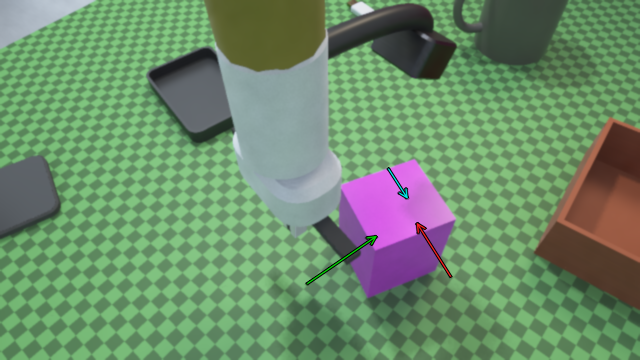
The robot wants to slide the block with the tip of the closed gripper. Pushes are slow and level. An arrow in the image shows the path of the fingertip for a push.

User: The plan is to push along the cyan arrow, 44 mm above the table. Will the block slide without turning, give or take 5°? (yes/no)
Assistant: no
